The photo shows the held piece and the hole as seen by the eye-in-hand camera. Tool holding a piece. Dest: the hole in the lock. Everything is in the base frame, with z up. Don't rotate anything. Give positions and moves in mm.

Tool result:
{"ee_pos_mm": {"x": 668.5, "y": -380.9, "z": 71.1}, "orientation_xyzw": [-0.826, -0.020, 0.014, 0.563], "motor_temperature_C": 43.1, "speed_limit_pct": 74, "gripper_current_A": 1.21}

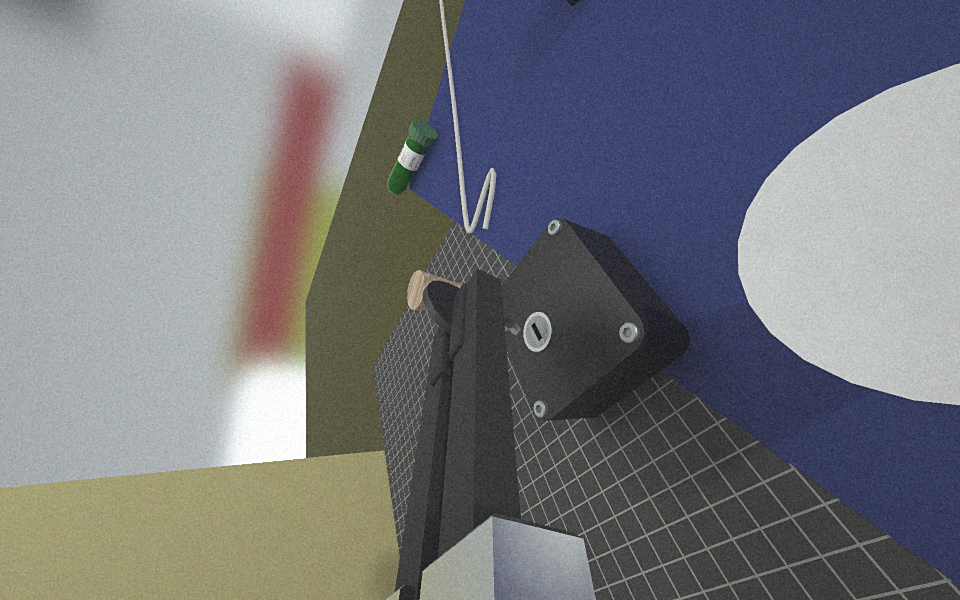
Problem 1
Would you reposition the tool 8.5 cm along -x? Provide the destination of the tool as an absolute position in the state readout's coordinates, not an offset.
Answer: {"x": 583.5, "y": -380.9, "z": 71.1}
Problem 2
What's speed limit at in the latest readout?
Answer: 74%
